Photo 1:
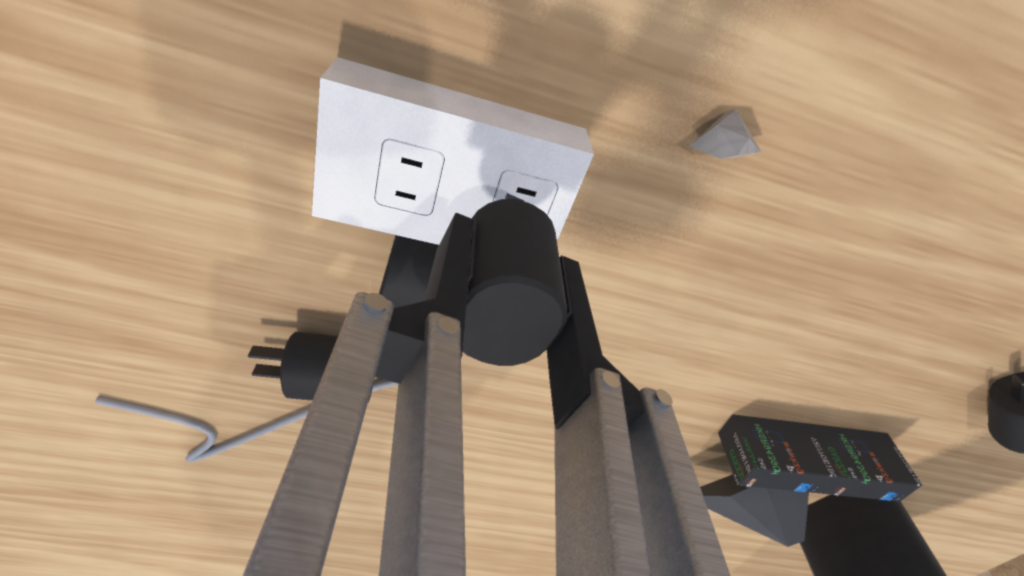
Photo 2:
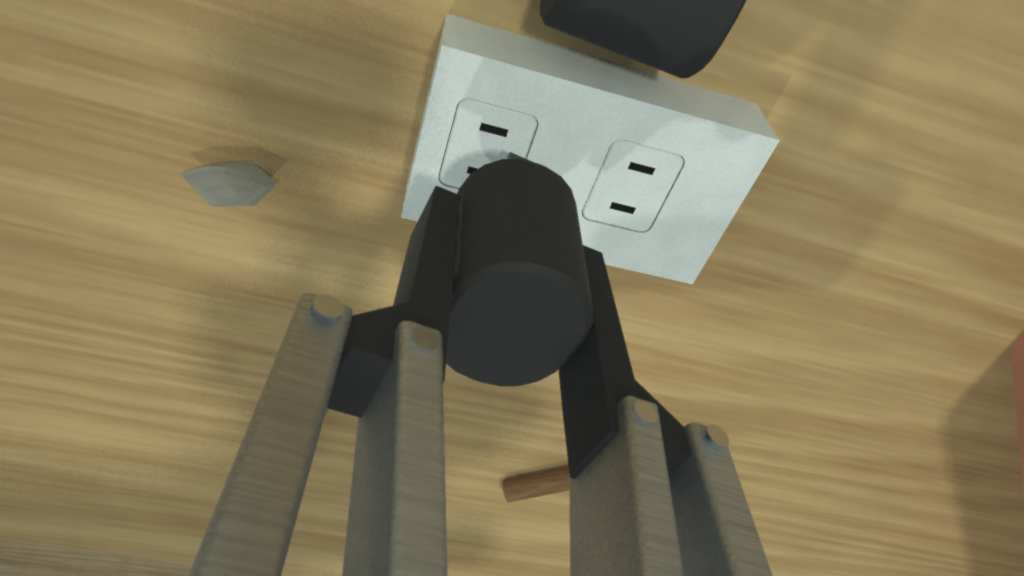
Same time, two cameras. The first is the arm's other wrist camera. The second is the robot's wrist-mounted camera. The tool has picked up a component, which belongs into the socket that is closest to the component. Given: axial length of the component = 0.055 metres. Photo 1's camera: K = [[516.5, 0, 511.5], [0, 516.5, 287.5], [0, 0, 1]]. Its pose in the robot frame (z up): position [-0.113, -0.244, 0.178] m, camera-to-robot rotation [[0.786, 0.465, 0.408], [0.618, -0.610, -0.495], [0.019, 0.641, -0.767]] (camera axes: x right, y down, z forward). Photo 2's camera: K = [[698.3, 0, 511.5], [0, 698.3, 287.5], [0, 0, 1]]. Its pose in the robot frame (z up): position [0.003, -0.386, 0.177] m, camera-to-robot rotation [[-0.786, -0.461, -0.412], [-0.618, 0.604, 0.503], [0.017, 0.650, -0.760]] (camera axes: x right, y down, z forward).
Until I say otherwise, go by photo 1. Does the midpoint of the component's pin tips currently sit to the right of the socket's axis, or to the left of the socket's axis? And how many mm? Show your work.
Tip at (506, 212), socket at (520, 207)
Gap along the axis ≈ 8.2 mm
Pushed straight in, it lands at (505, 200)
Its miss has a component of 14.7 px left
Scale that way ≈ 2.86 px/mm
Offset = 14.7 / 2.86 = 5.1 mm
So: 5.1 mm left
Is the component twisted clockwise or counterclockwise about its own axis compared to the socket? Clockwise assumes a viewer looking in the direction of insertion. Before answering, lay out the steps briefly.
Across its tip, its midline runs from (497, 209) to (514, 216)
Matched to the socket, that would run from (497, 210) to (515, 214)
So it's rolled about 10° clockwise
So: Clockwise
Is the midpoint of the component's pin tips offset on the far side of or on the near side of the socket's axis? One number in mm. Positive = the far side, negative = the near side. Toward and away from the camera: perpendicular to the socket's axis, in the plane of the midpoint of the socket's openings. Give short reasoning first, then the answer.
Photo 1: tip at (506, 212), socket at (520, 207)
Photo 2: tip at (508, 178), socket at (487, 151)
Let g be the gap along the axis, d the offset away from photo 1's camera, and s the offset to the right in photo 1
s ≈ -5.1 mm
In photo 1 it looks 1.5 mm out along the axis: 0.52 g + 0.86 d + 0.02 s = 1.5
In photo 2 it looks 6.4 mm out along the axis: 0.49 g - 0.87 d + 0.07 s = 6.4
Solving: g = 8.2 mm, d = -3.1 mm
So: -3.1
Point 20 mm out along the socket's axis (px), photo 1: (522, 239)
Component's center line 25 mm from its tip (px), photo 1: (506, 257)
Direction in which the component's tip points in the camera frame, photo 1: [-0.02, -0.65, 0.76]
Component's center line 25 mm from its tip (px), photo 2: (509, 239)
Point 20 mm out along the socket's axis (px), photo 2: (486, 195)
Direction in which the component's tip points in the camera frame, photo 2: [-0.02, -0.65, 0.76]
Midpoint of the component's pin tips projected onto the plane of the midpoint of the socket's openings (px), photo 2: (507, 161)
